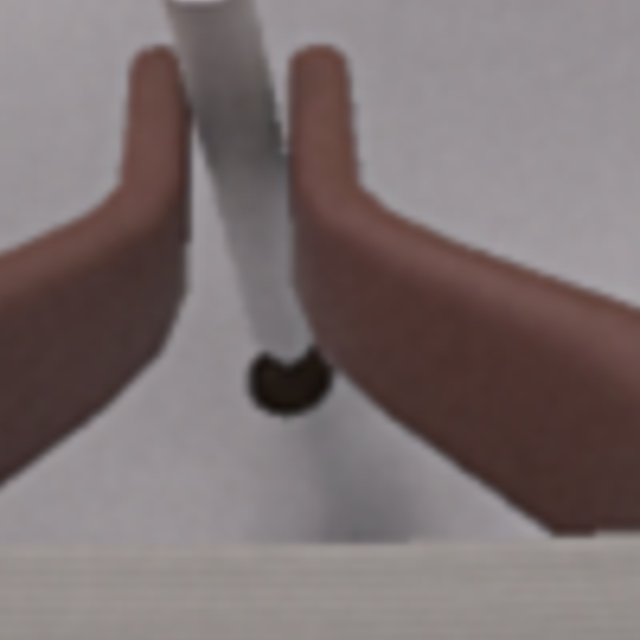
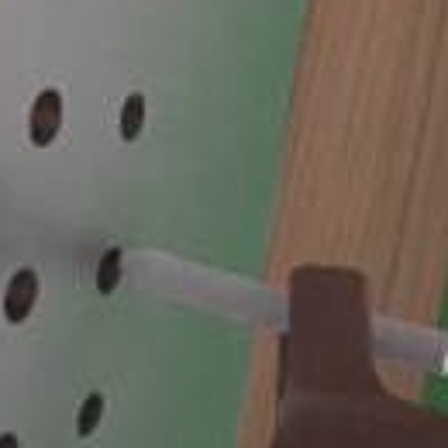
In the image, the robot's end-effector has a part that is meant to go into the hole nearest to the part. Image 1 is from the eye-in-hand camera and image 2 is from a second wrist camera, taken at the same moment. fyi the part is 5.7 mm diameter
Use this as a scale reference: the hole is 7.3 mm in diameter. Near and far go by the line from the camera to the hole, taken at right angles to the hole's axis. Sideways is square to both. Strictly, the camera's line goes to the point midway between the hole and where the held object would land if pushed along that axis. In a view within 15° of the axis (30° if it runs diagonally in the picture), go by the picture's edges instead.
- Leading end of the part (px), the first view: [288, 345]
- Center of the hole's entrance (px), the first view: [289, 378]
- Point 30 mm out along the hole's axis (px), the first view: [218, 155]
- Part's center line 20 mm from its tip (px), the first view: [257, 208]
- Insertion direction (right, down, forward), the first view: [0.18, 0.69, 0.70]
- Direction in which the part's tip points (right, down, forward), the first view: [0.13, 0.67, 0.73]
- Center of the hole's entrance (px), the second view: [110, 271]
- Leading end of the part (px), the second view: [123, 261]
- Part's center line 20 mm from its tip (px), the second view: [254, 303]
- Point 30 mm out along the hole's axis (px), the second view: [316, 322]
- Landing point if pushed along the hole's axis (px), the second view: [119, 259]
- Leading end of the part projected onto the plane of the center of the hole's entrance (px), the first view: [290, 349]
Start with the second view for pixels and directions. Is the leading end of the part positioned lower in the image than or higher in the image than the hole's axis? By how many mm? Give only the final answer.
1.9 mm higher
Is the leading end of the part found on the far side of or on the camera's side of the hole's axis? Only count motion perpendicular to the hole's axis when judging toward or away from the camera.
Far side
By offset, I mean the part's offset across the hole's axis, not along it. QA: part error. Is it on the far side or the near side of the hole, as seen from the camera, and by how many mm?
Far side, 2.0 mm
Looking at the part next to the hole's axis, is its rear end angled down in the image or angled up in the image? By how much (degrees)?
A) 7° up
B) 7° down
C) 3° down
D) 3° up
C
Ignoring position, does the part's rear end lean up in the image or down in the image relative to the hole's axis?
Down
